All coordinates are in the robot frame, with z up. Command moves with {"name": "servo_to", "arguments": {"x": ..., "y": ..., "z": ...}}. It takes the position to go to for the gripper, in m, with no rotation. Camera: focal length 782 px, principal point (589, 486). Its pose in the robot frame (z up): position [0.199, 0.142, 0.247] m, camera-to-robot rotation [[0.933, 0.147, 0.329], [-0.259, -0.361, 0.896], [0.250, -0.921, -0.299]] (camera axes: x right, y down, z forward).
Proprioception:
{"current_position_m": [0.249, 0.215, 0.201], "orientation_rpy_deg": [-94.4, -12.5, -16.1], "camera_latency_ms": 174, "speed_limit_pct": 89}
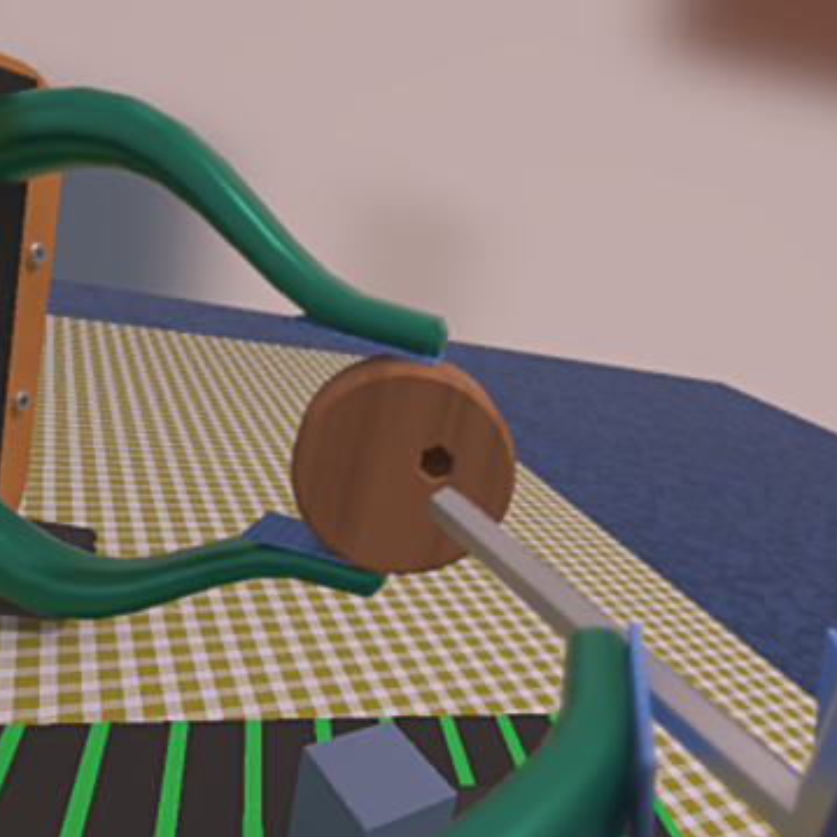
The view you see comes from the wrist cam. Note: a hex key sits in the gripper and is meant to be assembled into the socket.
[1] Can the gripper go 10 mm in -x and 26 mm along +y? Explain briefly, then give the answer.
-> Now at [0.249, 0.215, 0.201]
Move by [-0.010, 0.026, 0.000]
x: 0.249 - 0.010 = 0.239
y: 0.215 + 0.026 = 0.241
z: 0.201 + 0.000 = 0.201
=> {"name": "servo_to", "arguments": {"x": 0.239, "y": 0.241, "z": 0.201}}
